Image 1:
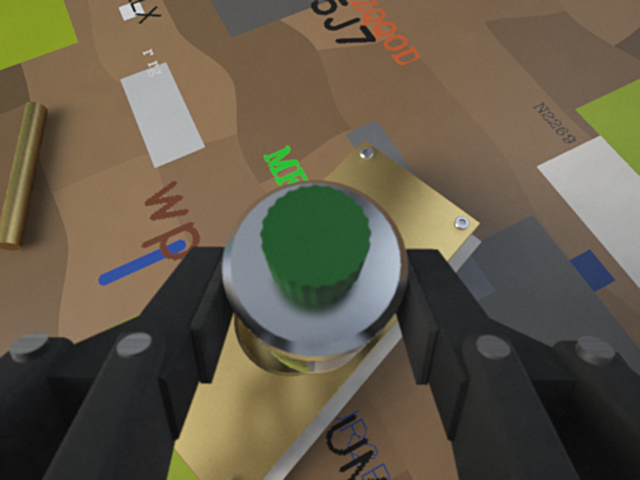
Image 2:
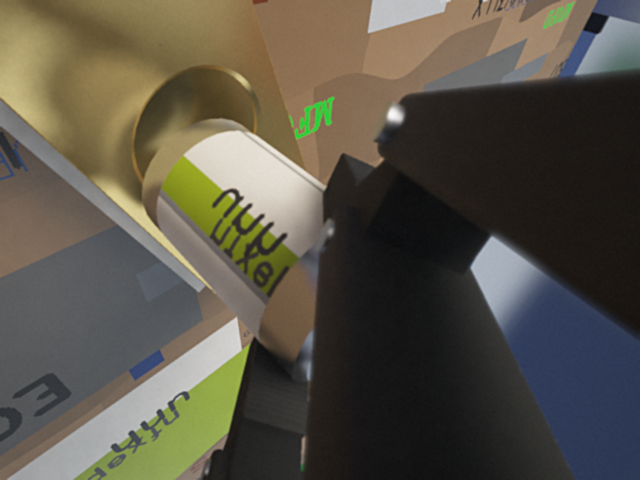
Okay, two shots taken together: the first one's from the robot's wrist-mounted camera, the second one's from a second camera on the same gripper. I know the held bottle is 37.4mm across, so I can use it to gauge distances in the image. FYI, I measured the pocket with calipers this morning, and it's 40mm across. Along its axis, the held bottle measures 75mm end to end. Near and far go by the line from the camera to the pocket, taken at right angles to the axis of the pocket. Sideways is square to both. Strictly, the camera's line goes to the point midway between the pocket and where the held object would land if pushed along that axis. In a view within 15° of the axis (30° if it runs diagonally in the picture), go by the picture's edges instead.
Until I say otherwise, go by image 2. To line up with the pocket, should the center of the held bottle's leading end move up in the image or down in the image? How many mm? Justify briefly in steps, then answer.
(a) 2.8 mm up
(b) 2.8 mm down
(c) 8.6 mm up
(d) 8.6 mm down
Leading end at (202, 177), pocket at (204, 141)
Gap along the axis ≈ 5.7 mm
Pushed straight in, it lands at (191, 168)
Its miss has a component of 29.3 px down in the image
Scale that way ≈ 3.42 px/mm
Offset = 29.3 / 3.42 = 8.6 mm
Final answer: c

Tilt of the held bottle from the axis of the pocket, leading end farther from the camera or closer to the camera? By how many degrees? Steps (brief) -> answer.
If it were straight, the held bottle would be seen about 44° from end-on
It's seen about 45° from end-on
Its rear end leans 45 - 44 = 1° farther from the camera, so its leading end points closer to the camera
Final answer: Closer, 1 deg

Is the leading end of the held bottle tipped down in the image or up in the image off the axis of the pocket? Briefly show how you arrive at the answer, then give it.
Leading end at (202, 177)
30 mm back along its center line: (268, 236)
If it were straight, that would be at (270, 232)
The difference has a component of 4.6 px down in the image
At about 3.95 px/mm, that's 4.6 / 3.95 = 1.2 mm
Its rear end leans asin(1.2 / 30) = 2° that way, so its leading end points up in the image
Final answer: Up
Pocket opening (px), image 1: (291, 314)
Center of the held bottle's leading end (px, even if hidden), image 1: (314, 316)
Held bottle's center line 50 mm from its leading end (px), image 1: (315, 275)
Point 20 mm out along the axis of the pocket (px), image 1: (285, 302)
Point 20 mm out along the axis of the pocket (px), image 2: (247, 173)
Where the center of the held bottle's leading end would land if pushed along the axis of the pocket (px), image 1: (315, 319)

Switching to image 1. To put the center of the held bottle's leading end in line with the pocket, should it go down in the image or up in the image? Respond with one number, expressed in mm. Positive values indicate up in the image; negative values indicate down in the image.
+1.9

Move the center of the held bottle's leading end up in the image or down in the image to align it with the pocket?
Up

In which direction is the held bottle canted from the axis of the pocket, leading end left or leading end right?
Left

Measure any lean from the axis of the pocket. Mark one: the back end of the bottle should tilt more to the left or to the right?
left

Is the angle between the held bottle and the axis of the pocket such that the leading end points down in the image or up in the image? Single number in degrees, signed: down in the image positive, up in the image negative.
0
